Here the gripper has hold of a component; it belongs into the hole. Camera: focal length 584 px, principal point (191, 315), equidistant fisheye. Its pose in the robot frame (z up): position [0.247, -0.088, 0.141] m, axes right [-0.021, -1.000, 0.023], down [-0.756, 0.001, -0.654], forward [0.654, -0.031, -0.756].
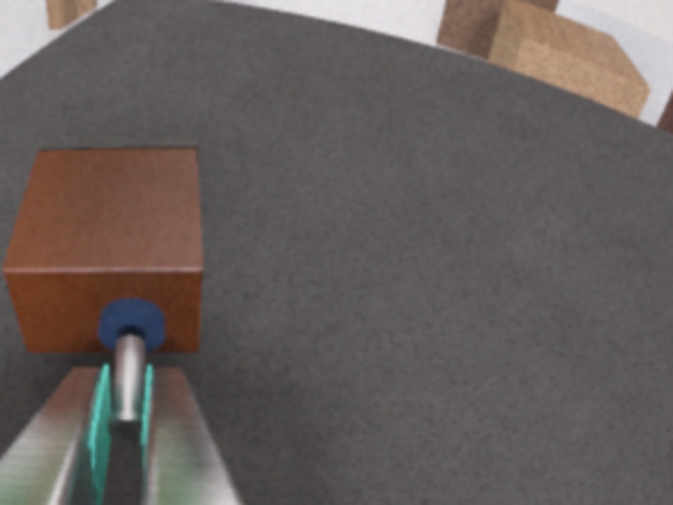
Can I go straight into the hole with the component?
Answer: Yes. It's lined up and straight, so slide it straight in.

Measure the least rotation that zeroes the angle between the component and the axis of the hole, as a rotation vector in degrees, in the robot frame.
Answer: [0, 0, 0]

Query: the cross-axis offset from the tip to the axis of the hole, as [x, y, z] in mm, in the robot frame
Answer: [0.0, 0.0, -0.1]
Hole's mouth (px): (131, 334)
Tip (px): (130, 344)
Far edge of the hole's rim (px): (131, 343)
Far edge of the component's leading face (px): (130, 353)
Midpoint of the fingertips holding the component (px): (129, 397)
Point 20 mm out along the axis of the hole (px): (127, 407)
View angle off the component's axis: 53 deg
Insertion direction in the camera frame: [-0.02, -0.76, 0.65]
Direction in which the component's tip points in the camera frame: [-0.03, -0.76, 0.65]
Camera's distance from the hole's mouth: 13.7 cm
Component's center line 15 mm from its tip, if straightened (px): (127, 399)
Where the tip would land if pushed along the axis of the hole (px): (131, 334)
